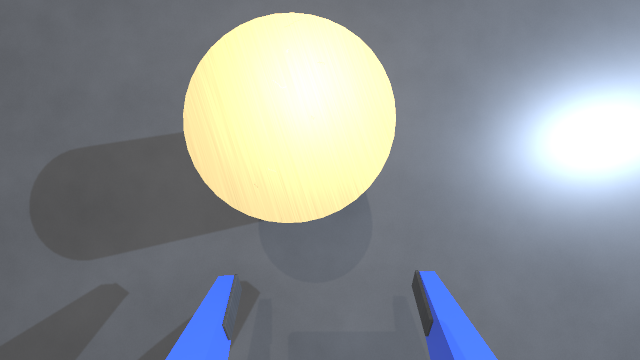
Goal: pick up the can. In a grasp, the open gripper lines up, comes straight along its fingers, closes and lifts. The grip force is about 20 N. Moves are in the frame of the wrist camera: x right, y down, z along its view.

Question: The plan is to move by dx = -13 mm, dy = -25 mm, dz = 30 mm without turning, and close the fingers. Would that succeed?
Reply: No.

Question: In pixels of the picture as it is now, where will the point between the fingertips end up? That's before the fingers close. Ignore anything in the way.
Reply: (300, 212)

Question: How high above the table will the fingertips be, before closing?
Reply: 54 mm

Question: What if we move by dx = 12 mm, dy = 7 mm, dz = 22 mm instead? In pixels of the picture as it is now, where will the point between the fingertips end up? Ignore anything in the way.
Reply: (349, 279)

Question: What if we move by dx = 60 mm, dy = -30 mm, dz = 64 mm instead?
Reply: (421, 198)

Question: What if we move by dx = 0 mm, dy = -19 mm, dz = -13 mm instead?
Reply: (326, 240)

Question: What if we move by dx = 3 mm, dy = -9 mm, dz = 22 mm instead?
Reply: (332, 247)
